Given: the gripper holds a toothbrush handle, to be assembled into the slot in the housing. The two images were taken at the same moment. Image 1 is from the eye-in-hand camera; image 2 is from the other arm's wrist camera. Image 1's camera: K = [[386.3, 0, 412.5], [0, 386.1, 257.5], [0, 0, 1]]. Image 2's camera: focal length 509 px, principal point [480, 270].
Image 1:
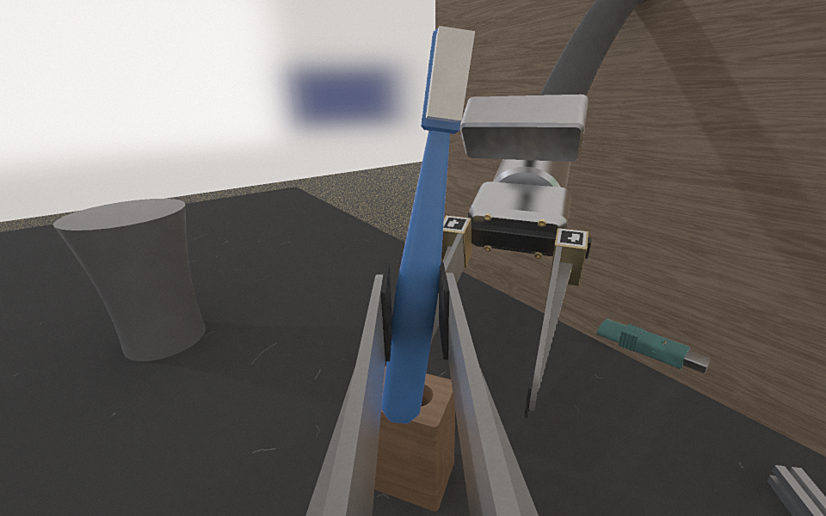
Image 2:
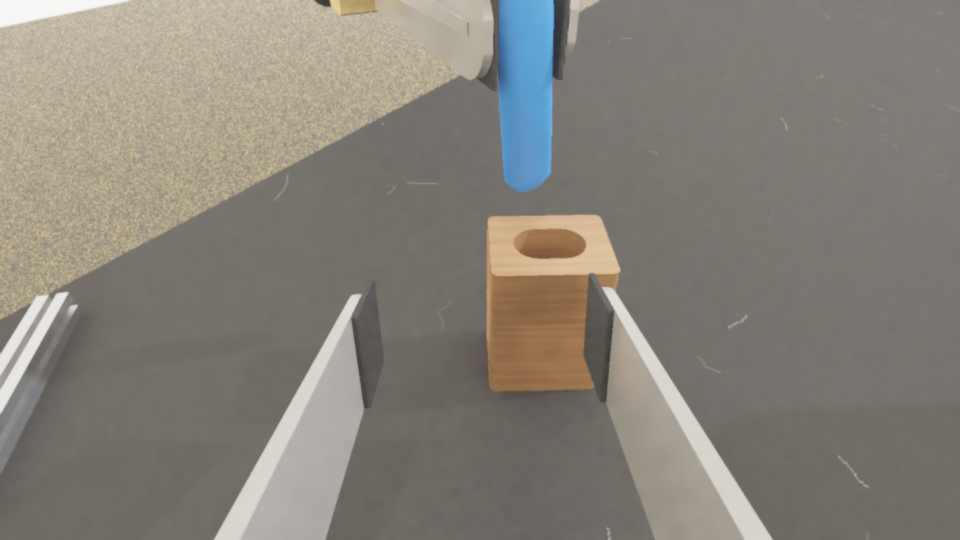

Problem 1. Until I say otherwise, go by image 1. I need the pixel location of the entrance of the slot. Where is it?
[409, 392]

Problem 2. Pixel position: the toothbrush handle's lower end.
[399, 418]

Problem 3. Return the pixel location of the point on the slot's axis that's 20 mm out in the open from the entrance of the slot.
[407, 353]

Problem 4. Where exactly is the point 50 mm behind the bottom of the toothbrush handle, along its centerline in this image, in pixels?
[417, 289]

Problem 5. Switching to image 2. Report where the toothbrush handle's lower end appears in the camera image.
[527, 184]

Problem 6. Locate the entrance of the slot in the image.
[549, 243]

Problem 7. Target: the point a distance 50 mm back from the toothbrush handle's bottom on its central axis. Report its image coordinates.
[523, 11]

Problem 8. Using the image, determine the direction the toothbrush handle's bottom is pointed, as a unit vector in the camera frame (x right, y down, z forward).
[0.09, 0.64, 0.77]

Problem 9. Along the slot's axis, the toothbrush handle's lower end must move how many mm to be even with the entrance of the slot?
6.7 mm

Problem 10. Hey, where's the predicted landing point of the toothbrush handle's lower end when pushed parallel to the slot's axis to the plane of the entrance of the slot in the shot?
[526, 204]

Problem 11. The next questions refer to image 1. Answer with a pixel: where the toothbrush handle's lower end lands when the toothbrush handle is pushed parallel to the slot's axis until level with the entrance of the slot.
[400, 432]

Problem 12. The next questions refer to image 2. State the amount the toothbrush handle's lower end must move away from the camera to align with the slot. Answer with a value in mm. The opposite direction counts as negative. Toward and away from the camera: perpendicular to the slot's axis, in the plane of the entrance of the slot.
-19.0

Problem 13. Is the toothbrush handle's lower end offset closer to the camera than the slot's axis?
No

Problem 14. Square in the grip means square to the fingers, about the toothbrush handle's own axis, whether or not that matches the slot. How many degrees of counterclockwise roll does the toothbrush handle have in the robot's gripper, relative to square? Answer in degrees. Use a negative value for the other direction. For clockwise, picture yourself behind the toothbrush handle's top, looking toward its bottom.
1

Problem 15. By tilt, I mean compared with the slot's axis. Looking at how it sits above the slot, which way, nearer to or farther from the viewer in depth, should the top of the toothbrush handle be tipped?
Away from the viewer

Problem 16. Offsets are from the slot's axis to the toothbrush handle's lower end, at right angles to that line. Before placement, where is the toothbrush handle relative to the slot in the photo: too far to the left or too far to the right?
It's too far to the left.

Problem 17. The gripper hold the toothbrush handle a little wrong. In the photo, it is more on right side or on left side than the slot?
Left side

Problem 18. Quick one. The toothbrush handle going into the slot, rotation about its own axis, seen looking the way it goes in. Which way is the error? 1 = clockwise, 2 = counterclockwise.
2

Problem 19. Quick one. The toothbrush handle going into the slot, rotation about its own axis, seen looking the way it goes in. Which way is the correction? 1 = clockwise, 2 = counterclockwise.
1

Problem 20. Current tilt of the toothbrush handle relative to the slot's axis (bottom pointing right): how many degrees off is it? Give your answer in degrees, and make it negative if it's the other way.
4

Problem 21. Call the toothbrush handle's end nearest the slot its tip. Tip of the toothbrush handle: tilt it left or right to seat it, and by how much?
Left by 4°

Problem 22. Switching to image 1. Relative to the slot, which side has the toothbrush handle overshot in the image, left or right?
Left

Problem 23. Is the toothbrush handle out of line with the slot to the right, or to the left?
left
